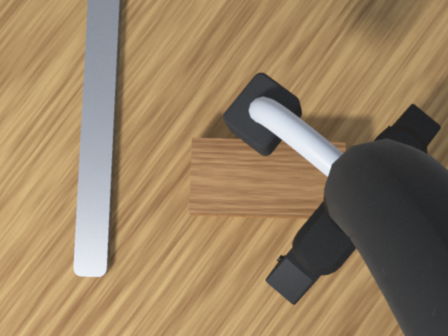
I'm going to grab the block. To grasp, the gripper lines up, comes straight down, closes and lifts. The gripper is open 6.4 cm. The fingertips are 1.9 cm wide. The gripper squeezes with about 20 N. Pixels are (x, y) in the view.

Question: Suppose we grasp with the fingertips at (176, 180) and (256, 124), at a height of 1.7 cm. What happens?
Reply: It slips out as the fingers close.
